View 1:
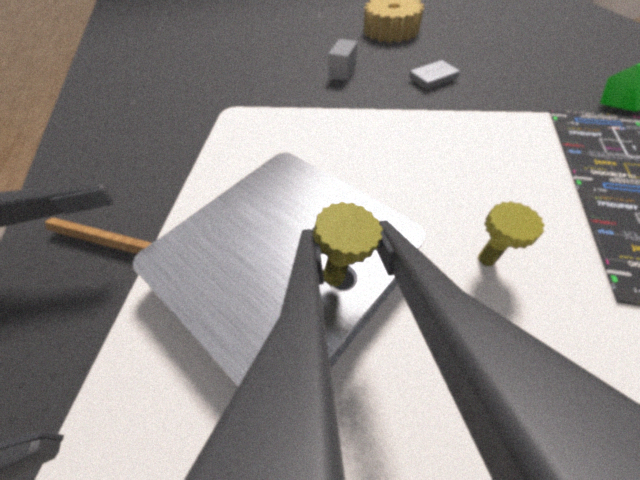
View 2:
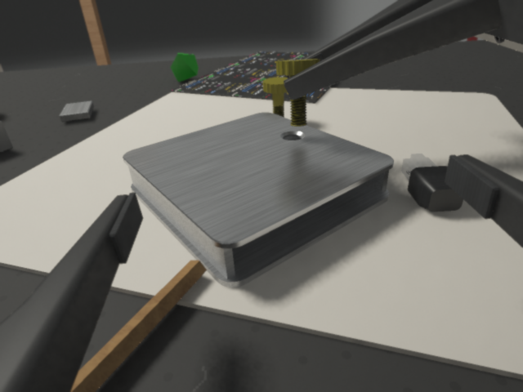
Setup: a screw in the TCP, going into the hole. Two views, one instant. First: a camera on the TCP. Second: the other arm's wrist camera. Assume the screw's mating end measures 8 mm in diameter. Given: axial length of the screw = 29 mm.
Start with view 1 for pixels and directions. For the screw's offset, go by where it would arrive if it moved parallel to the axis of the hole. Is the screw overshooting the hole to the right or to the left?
left
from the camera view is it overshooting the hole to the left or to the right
to the left
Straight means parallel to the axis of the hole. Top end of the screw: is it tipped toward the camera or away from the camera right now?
away
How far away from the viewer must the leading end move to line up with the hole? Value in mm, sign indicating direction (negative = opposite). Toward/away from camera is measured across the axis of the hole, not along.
3.5
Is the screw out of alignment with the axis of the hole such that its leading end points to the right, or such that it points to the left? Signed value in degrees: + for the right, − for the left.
-9
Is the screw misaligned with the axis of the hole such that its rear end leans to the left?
no
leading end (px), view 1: [333, 277]
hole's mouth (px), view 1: [342, 277]
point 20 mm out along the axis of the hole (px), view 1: [343, 248]
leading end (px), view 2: [298, 125]
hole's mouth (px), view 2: [292, 135]
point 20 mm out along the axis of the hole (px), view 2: [292, 94]
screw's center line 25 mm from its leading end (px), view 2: [297, 68]
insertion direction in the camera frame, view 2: [0.04, 0.86, 0.51]
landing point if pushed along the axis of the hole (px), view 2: [298, 138]
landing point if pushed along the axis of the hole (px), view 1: [333, 285]
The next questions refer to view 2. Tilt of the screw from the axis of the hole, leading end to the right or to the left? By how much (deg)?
right, 1°
